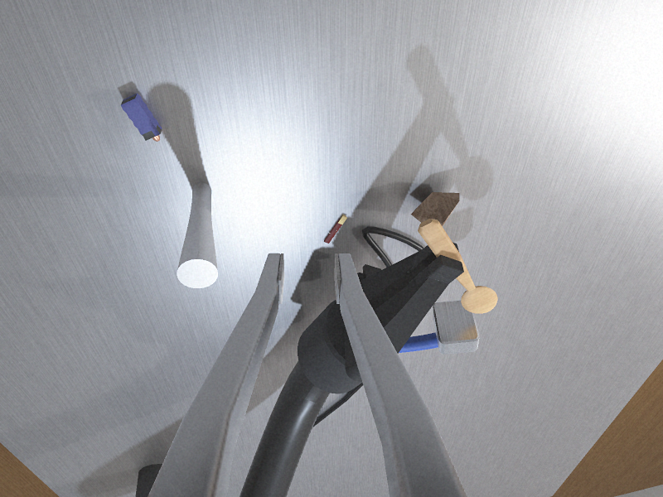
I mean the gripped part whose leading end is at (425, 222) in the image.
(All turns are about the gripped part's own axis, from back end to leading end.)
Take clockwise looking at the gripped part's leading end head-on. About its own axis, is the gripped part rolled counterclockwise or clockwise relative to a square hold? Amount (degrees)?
counterclockwise, 7°
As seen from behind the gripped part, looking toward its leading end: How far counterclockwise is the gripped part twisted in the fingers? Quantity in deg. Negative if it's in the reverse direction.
-7
